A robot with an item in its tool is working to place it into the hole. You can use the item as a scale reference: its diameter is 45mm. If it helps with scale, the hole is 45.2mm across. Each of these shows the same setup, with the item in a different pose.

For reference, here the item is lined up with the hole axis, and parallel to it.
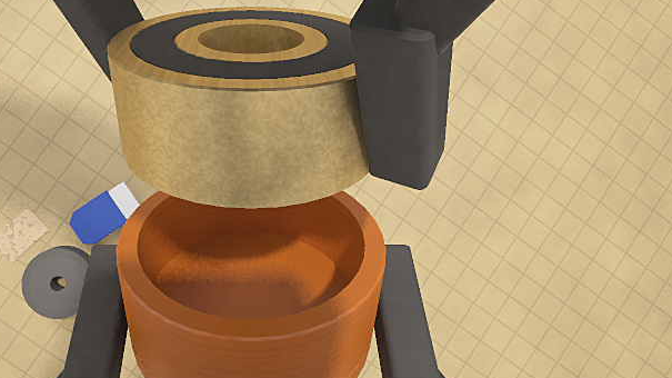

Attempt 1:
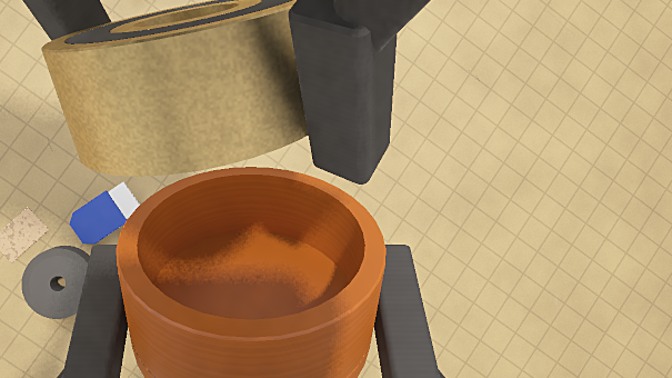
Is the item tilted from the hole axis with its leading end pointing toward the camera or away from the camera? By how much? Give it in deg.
8° toward

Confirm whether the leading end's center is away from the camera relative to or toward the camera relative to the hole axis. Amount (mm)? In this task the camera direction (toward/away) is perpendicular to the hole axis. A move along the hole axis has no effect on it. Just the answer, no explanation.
0.7 mm toward

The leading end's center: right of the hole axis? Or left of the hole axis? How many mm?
7.2 mm left

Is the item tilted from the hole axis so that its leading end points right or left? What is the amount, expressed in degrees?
10° right
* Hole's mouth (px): [251, 232]

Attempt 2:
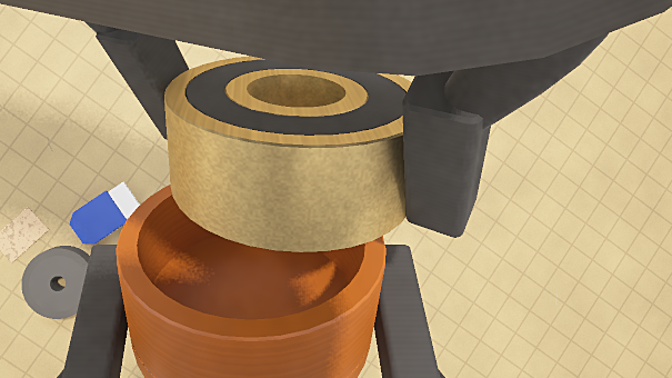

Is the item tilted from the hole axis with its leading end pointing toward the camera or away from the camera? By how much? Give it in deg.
2° toward

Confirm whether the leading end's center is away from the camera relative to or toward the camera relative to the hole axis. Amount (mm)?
1.1 mm away

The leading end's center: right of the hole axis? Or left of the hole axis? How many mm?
7.4 mm right

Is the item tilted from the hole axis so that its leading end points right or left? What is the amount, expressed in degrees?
1° left
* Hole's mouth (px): [251, 232]

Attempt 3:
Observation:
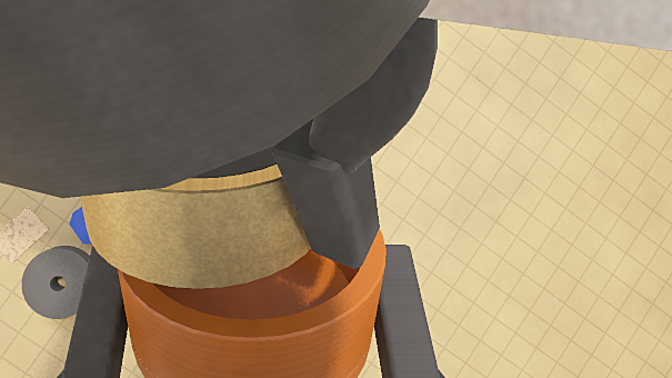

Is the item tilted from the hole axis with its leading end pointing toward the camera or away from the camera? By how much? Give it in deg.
0°

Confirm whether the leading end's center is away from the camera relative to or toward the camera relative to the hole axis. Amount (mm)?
0.6 mm toward

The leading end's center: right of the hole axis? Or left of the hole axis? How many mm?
8.2 mm left

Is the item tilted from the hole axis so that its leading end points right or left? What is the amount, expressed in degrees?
0°
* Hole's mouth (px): [251, 232]

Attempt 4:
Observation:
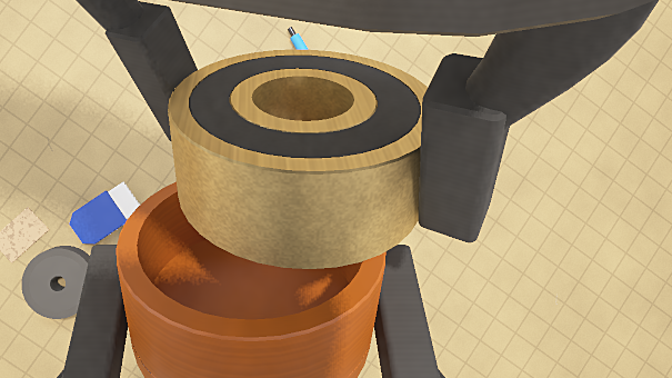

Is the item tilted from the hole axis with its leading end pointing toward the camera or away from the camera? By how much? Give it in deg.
3° away

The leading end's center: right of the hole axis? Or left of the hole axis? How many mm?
8.9 mm right

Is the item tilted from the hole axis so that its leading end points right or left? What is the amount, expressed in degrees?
0°
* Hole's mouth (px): [251, 232]

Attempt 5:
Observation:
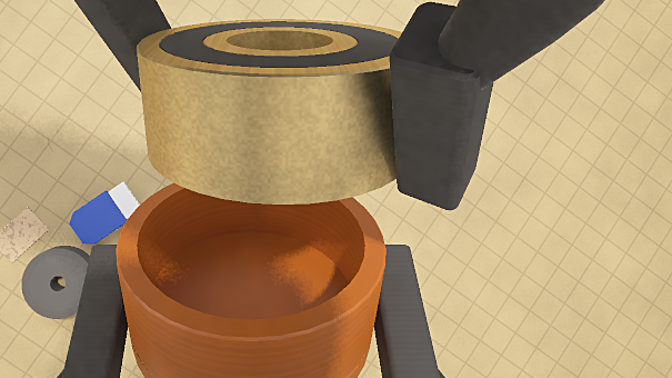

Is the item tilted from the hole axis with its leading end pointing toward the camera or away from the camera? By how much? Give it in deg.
5° toward

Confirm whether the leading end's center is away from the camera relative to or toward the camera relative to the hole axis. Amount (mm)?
2.0 mm toward

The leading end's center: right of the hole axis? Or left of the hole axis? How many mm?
4.7 mm right

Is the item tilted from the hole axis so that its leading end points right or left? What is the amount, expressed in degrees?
1° right
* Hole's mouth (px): [251, 232]

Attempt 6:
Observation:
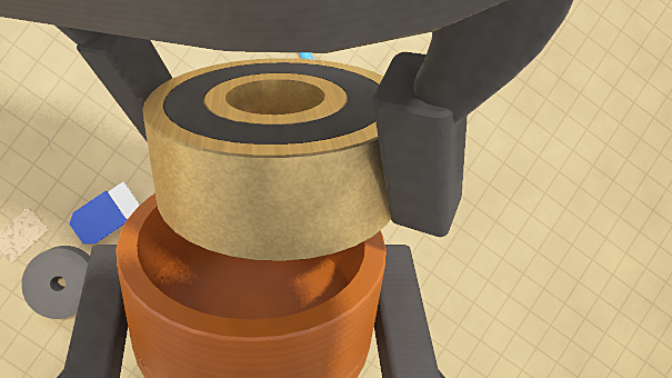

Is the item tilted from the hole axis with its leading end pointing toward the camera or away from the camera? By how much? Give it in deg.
2° toward

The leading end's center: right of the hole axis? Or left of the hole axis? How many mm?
4.7 mm right

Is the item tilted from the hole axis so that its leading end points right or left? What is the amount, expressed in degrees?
2° right
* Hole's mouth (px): [251, 232]

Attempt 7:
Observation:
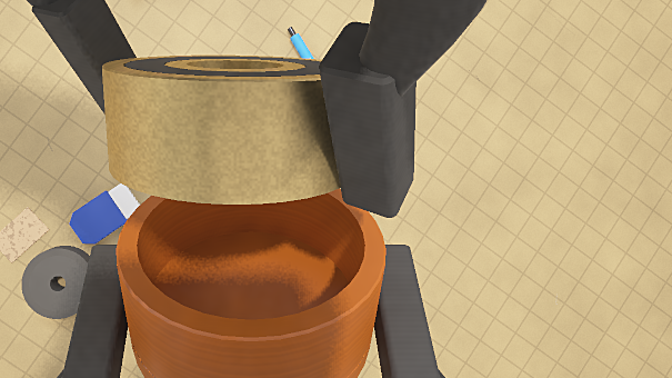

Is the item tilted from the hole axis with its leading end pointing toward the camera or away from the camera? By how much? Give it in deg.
14° toward

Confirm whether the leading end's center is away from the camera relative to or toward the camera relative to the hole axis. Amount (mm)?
0.7 mm away

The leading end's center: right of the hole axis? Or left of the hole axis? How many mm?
3.1 mm left

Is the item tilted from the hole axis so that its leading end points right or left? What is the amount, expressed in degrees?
1° left
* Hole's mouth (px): [251, 232]
